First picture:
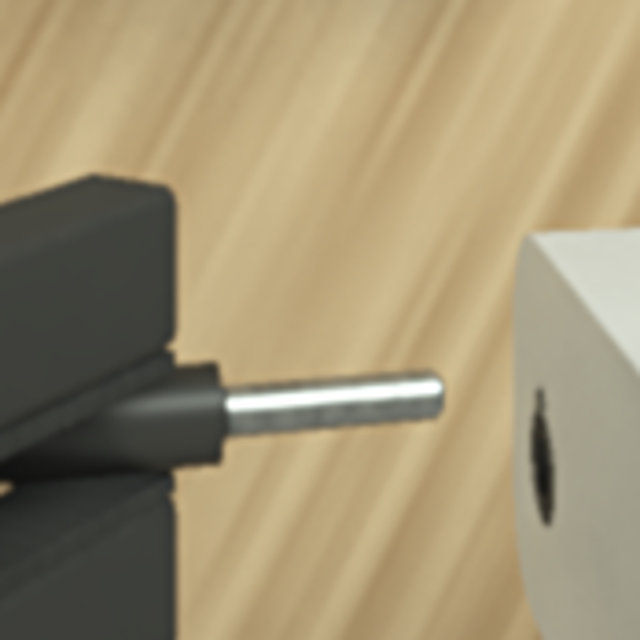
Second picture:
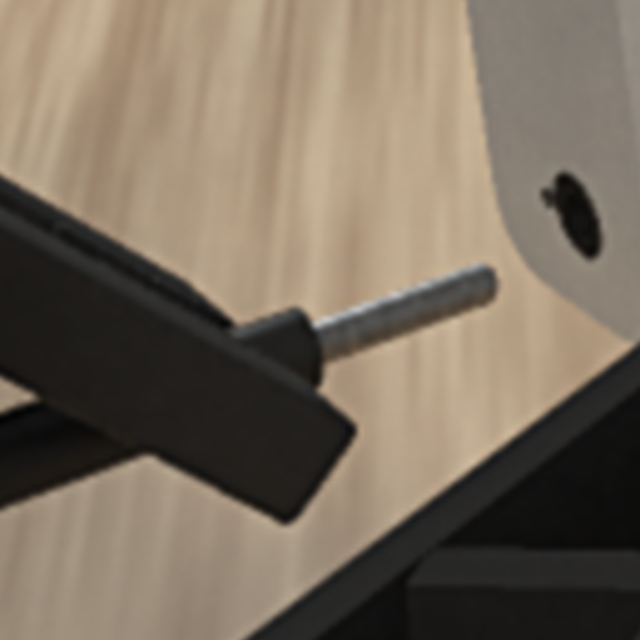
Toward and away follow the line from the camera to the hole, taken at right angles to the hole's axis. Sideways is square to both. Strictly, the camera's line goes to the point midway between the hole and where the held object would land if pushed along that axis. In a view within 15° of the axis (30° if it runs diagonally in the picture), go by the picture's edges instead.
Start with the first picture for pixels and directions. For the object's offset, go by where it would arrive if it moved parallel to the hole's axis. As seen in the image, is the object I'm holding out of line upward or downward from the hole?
upward

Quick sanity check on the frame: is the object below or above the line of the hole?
Above

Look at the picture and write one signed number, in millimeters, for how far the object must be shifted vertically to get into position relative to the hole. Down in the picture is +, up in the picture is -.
+5.8 mm

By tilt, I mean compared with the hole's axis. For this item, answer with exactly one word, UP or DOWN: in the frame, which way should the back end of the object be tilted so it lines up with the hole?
UP

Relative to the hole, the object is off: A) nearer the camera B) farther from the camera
B

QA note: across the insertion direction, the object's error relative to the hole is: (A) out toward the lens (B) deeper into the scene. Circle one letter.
B

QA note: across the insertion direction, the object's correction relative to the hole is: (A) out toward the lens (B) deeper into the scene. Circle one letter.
A

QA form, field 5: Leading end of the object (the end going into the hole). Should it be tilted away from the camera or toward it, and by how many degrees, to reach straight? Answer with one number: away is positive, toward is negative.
-6°

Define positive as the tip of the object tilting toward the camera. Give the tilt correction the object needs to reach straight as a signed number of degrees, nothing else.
6
